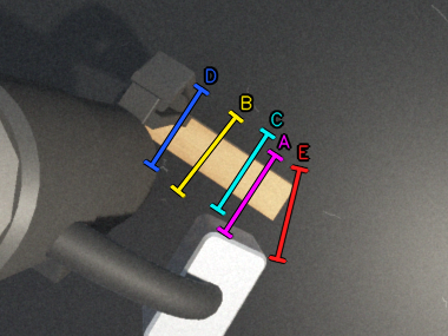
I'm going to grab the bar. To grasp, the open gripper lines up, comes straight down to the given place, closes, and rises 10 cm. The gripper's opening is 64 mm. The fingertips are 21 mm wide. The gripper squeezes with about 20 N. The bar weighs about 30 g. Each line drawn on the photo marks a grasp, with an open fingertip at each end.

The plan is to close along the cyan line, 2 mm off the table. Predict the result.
It's held firmly, and lifts cleanly.
